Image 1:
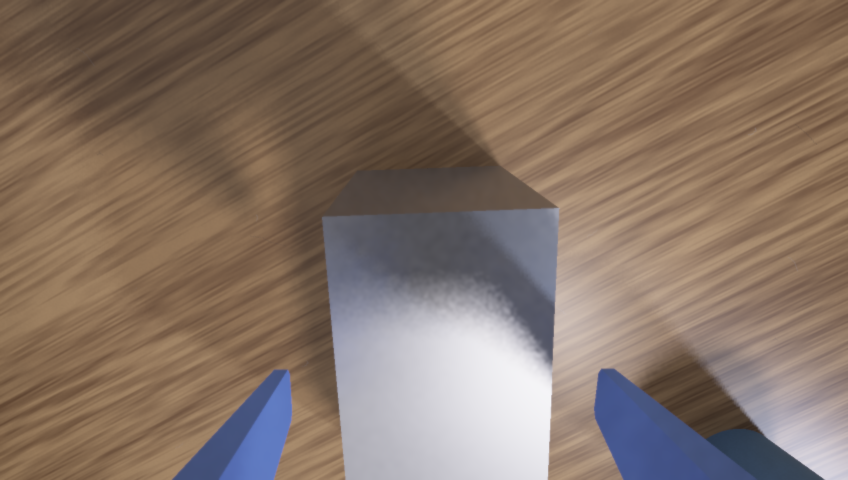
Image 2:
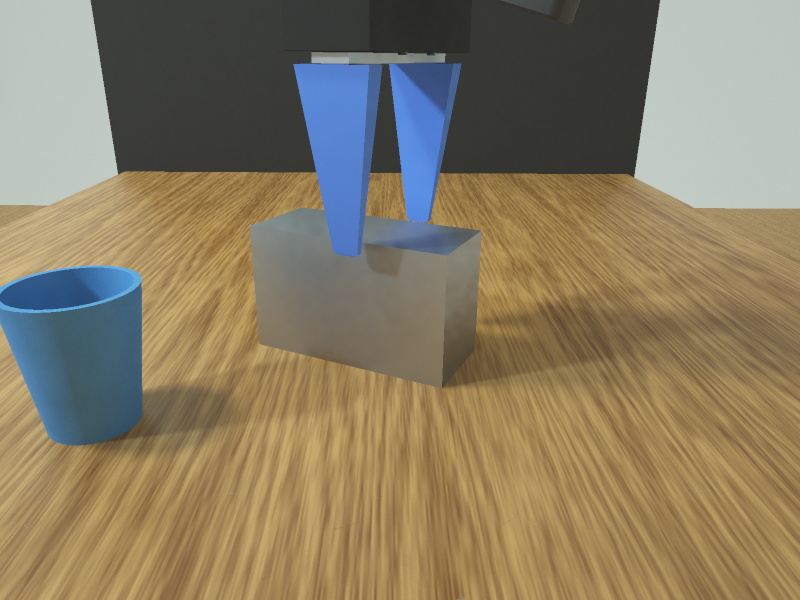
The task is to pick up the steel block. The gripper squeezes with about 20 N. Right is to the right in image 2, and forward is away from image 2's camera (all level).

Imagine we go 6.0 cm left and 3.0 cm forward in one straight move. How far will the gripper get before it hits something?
All the way
